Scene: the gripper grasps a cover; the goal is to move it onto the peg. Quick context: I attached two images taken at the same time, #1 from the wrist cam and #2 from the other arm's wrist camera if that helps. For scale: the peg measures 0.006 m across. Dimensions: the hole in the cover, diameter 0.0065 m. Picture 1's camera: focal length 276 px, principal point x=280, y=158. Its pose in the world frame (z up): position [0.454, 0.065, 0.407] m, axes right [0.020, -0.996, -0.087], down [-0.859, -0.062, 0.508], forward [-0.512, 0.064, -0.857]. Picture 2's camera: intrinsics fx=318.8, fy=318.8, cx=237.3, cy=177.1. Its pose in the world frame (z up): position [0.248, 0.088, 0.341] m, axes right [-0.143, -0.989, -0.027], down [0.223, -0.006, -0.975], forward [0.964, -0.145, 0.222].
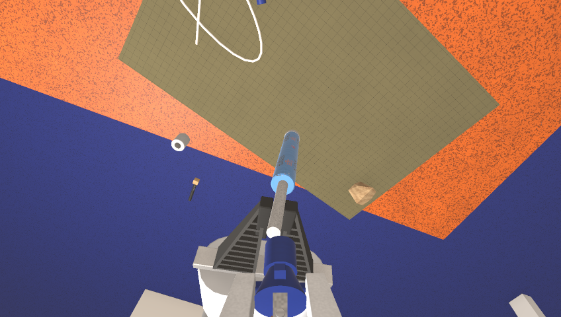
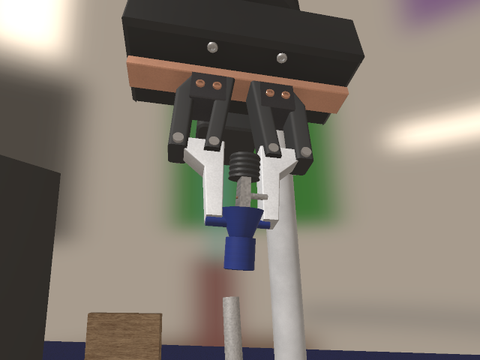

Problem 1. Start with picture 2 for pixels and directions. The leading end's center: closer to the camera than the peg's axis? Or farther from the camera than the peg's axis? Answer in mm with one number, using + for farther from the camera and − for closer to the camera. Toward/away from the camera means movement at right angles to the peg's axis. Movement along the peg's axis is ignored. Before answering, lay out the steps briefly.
Picture 2: leading end at x=238, y=269, peg at x=230, y=297
Picture 1: leading end at x=280, y=246, peg at x=273, y=233
Let g be the gap along the axis, d the offset away from picture 2's camera, and s the offset to the right in picture 2
s ≈ 3.6 mm
In picture 2 it looks 9.5 mm out along the axis: 1.0 g - 0.05 d = 9.5
In picture 1 it looks 4.2 mm out along the axis: 0.58 g - 0.81 d = 4.2
Solving: g = 9.6 mm, d = 1.7 mm
Answer: 1.7

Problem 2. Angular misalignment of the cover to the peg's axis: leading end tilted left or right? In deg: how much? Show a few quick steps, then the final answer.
Leading end at x=238, y=269
30 mm back along its center line: x=243, y=191
If it were straight, that would be at x=234, y=195
The difference has a component of 8.8 px right
At about 2.45 px/mm, that's 8.8 / 2.45 = 3.6 mm
Its rear end leans asin(3.6 / 30) = 7° that way, so its leading end points left
Answer: 7° left

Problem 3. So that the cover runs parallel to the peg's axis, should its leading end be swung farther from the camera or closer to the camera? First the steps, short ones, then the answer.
Leading end at x=238, y=269
30 mm back along its center line: x=243, y=191
If it were straight, that would be at x=234, y=195
The difference has a component of 4.3 px closer to the camera
At about 0.86 px/mm, that's 4.3 / 0.86 = 5.0 mm
Its rear end leans asin(5.0 / 30) = 10° that way, so its leading end points farther from the camera
Answer: Closer
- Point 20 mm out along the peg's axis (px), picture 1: x=266, y=266
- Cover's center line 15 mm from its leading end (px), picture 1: x=280, y=280
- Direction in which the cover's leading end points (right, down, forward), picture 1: [0.00, -0.51, 0.86]
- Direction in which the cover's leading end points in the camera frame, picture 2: [-0.06, 0.97, -0.24]
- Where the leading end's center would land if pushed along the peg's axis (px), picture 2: x=240, y=296
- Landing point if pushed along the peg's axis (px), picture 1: x=282, y=231

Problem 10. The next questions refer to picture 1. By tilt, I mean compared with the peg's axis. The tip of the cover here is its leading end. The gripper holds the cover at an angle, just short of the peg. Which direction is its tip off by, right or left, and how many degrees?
Left, 7 degrees

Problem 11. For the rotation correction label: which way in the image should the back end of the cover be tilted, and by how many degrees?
Left, 7°

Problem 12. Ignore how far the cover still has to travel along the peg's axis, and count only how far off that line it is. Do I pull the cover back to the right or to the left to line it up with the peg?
left

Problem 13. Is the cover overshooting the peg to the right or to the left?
right
